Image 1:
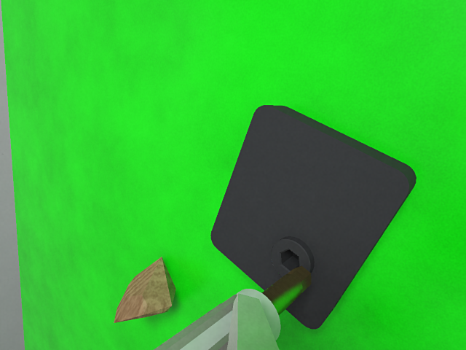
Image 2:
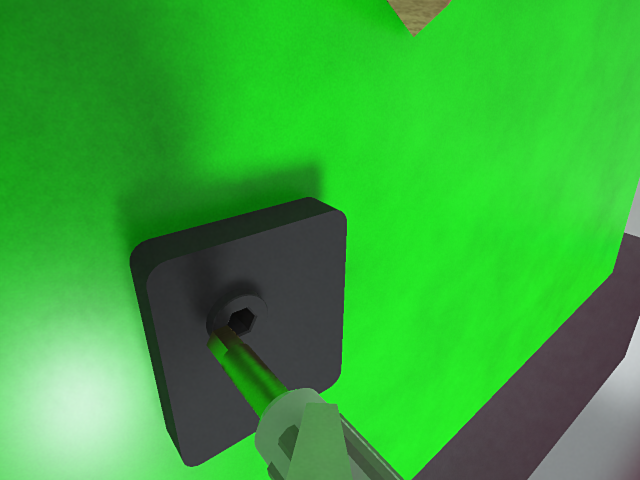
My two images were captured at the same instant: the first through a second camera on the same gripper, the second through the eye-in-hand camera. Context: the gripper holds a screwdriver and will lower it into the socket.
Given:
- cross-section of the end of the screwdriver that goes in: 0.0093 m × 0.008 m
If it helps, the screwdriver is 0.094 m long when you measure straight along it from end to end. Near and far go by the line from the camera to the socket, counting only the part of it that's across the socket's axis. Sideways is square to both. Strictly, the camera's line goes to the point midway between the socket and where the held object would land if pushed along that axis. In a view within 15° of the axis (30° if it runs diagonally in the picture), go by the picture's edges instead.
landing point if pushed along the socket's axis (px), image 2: (216, 333)
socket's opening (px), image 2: (241, 322)
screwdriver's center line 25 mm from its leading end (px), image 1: (272, 302)
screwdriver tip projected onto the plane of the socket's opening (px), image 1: (305, 273)
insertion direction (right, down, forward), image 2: [-0.61, -0.36, 0.71]
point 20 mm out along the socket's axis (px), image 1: (264, 280)
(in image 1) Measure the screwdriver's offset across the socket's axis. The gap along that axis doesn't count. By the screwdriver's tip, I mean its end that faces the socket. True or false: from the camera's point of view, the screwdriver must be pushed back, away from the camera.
True
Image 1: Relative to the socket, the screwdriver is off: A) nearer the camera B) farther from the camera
A
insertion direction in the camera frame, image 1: [0.62, -0.15, 0.77]
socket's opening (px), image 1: (289, 260)
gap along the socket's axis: 2.5 mm
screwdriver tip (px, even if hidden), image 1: (302, 275)
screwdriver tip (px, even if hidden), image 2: (220, 337)
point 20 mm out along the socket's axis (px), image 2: (276, 359)
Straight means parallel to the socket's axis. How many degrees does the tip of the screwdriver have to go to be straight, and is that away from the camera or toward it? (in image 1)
2°, toward the camera
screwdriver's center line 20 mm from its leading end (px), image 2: (254, 380)
